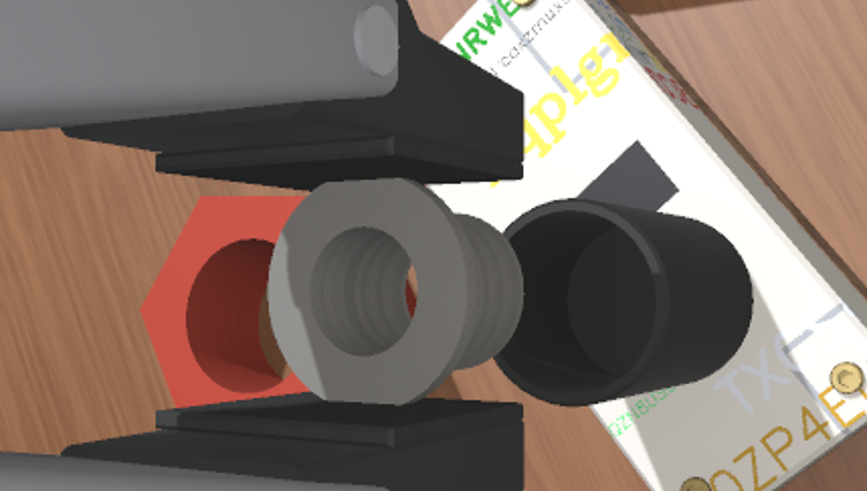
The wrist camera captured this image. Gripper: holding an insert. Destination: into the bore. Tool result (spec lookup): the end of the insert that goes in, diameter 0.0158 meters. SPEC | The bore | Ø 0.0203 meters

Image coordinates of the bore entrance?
(567, 302)
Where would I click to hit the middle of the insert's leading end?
(453, 291)
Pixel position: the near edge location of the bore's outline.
(656, 301)
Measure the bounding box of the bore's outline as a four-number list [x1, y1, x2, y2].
[486, 210, 656, 394]
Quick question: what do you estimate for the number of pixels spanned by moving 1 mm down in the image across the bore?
9.1
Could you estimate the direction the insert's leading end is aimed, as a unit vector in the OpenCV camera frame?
[0.50, 0.00, 0.86]
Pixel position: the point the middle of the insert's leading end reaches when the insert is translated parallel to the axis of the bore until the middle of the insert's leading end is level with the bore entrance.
(519, 291)
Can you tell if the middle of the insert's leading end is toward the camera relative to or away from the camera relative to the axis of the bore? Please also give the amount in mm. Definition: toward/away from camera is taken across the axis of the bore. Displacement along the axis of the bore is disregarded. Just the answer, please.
away, 5.9 mm
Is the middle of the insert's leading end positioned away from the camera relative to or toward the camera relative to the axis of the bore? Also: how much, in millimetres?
away, 5.9 mm
